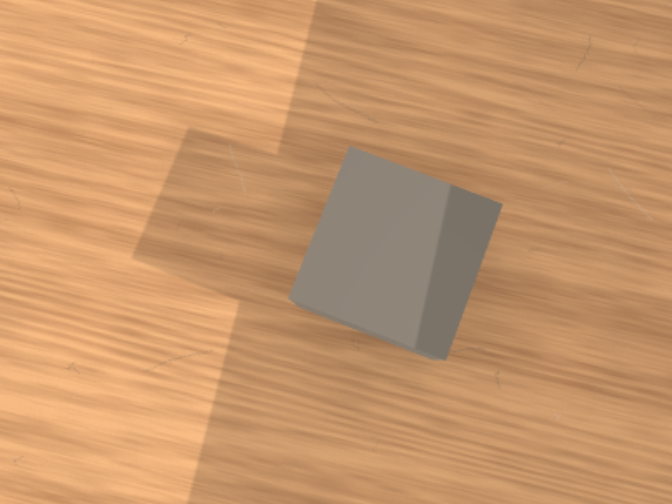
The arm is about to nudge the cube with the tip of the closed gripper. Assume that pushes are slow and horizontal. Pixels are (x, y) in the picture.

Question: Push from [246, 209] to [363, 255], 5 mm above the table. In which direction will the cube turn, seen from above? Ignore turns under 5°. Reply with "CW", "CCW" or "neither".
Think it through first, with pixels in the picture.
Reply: In the picture, it goes mostly right.
The center of mass is at [393, 259]. Projected to the push's height, it's at [391, 265].
The push's line passes through the center of mass.
Pushing right, through the center of mass, slides it with almost no turn.
Answer: neither
